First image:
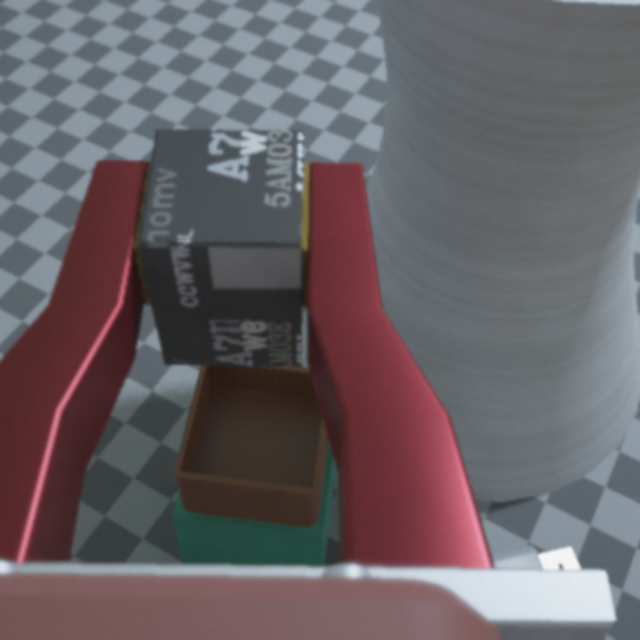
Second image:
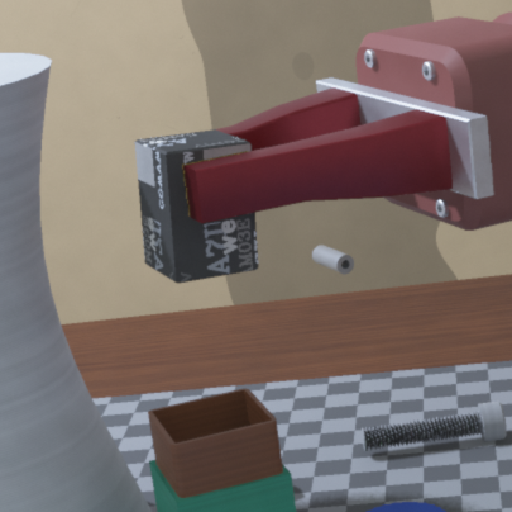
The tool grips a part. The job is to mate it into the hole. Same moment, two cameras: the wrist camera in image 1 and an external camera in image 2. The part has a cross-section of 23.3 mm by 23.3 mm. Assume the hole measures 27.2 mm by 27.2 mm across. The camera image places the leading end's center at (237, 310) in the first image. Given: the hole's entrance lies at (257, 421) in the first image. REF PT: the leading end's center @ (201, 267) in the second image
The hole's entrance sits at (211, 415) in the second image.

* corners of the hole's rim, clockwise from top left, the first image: (207, 360), (328, 374), (312, 488), (179, 471)
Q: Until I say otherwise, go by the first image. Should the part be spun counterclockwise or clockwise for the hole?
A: Clockwise
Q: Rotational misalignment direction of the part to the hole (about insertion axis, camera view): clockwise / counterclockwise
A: counterclockwise
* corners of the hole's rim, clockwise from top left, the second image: (151, 411), (244, 389), (272, 420), (175, 443)
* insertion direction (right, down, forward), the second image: [0.10, 0.95, 0.30]
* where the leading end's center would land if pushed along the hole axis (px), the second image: (222, 414)
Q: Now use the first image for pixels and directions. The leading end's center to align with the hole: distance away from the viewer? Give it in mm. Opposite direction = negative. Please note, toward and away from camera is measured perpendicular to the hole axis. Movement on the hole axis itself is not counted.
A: +3
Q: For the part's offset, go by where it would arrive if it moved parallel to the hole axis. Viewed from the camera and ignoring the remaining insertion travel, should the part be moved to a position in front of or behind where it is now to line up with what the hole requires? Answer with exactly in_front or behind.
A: behind
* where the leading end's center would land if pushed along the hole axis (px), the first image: (247, 432)
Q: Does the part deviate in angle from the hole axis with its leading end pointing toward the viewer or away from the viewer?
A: away
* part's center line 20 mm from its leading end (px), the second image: (195, 194)
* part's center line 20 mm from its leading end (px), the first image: (230, 241)
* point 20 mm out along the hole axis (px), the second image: (200, 347)
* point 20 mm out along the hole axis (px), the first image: (253, 368)
